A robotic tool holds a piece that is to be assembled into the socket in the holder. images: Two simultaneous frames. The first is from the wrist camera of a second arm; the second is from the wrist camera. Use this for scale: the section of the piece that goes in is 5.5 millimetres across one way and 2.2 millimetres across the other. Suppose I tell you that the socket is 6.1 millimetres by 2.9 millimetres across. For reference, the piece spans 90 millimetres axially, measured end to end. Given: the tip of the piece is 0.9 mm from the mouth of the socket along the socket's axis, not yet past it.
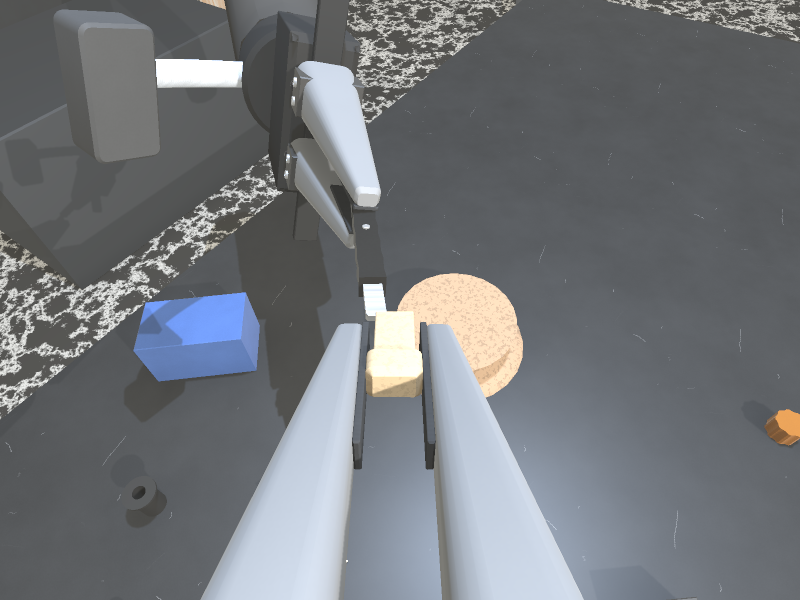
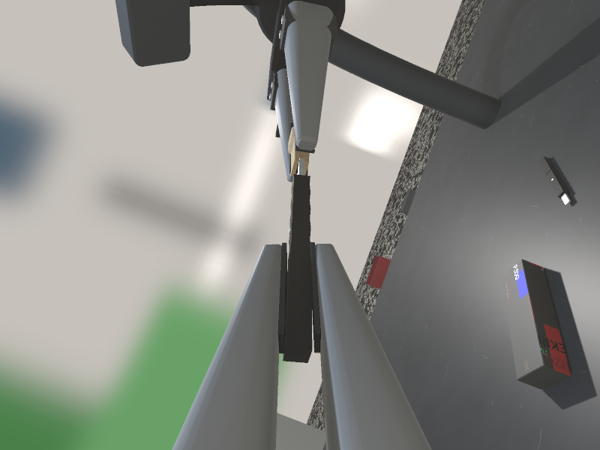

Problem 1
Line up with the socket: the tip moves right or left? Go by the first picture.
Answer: right

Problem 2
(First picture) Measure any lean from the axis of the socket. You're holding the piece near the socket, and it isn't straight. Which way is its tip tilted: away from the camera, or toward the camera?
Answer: away

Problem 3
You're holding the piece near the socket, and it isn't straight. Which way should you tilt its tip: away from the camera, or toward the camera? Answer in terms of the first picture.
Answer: toward

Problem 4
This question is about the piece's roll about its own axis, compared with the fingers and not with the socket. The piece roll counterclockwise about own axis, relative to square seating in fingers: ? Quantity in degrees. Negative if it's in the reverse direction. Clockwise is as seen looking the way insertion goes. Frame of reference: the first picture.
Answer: -9

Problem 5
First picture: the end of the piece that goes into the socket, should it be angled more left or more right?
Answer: left

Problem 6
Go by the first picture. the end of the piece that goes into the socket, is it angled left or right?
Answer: right

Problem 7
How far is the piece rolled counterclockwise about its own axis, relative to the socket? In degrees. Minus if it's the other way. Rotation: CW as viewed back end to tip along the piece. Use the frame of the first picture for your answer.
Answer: 3
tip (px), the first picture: (376, 318)
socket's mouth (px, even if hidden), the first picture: (394, 321)
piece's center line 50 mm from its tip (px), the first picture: (364, 225)
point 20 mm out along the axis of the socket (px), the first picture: (394, 280)
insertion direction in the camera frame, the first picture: [0.00, 0.58, -0.82]
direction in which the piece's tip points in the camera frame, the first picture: [0.12, 0.60, -0.79]
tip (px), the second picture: (301, 162)
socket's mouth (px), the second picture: (299, 169)
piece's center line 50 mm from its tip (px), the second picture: (299, 246)
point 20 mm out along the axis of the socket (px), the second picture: (299, 202)
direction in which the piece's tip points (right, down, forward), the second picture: [0.01, -0.70, 0.71]
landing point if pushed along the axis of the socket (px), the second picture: (301, 161)
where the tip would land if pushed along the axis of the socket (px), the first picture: (376, 320)

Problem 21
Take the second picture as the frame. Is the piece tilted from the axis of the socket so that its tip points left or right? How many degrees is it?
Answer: right, 1 degree
